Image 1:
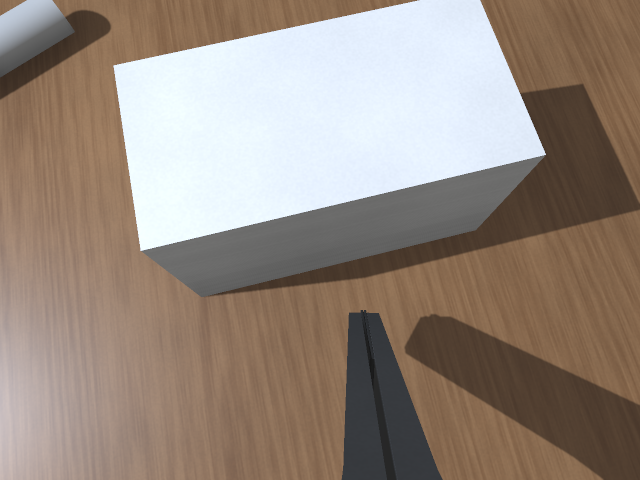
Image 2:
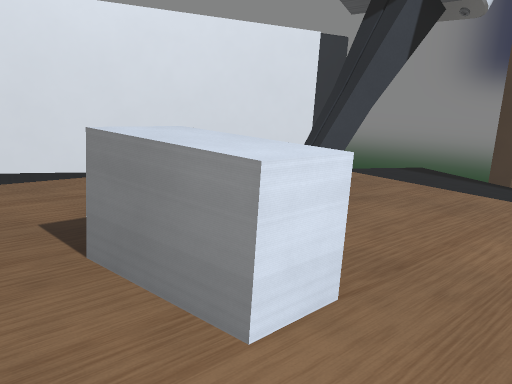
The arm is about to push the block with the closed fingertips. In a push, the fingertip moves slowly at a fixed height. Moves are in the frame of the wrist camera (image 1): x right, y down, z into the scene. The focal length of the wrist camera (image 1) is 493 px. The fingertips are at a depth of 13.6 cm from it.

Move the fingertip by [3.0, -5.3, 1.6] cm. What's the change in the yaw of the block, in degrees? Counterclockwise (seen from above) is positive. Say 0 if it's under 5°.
26

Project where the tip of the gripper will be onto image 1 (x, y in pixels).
[454, 148]

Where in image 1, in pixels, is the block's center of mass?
[322, 160]
